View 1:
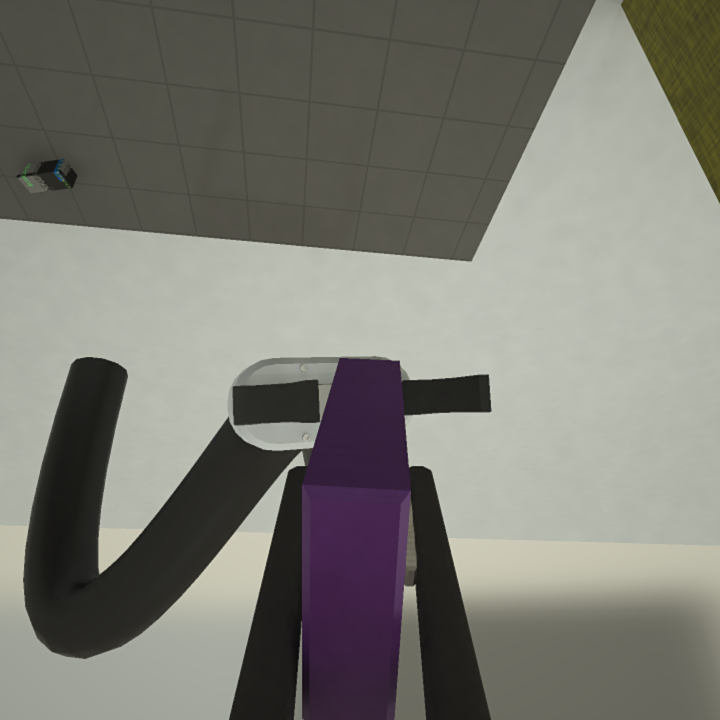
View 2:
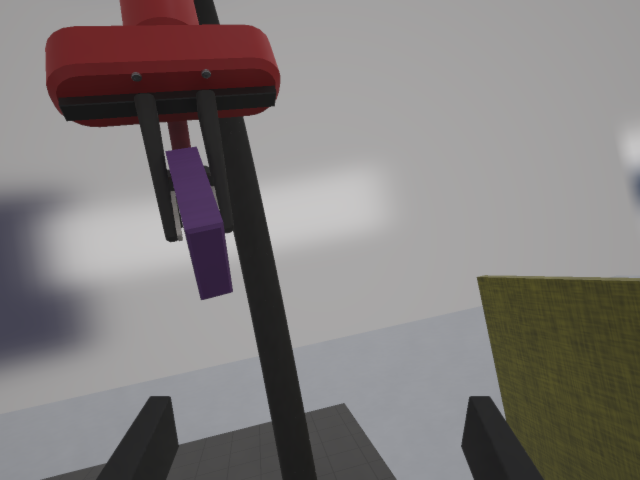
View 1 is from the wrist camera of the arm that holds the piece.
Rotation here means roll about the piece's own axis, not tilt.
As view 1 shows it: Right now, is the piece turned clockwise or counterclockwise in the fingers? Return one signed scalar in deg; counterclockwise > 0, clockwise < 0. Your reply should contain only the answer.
-2
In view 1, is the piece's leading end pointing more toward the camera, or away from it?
Away
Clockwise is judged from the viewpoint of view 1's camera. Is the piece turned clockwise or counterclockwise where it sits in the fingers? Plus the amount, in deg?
Clockwise, 2 degrees
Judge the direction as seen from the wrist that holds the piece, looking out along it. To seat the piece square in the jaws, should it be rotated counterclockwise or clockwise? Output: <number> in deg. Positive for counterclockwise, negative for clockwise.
+2
